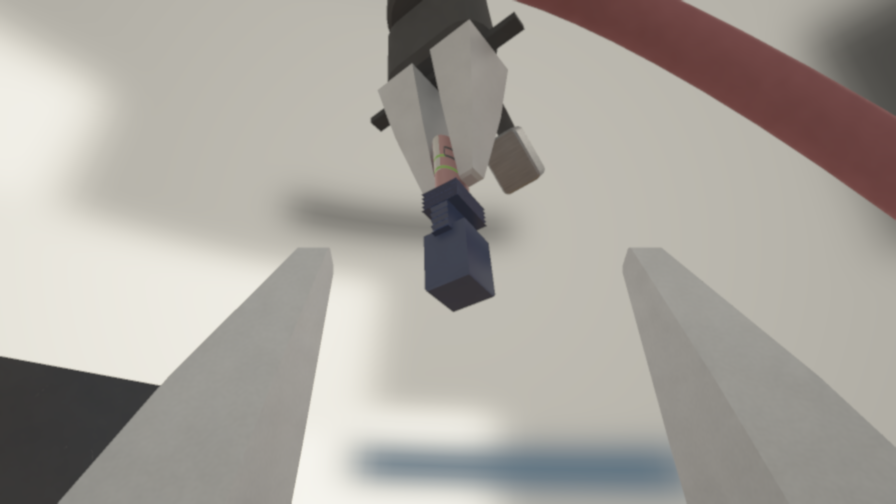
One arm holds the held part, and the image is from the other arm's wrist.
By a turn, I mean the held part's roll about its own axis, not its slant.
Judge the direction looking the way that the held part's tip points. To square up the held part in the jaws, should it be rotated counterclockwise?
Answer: no
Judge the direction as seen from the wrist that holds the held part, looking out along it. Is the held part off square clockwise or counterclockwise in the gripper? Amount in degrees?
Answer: 5° counterclockwise
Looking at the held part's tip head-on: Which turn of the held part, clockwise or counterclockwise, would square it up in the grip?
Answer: counterclockwise
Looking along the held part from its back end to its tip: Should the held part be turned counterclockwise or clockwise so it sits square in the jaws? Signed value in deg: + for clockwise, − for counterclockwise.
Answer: 5
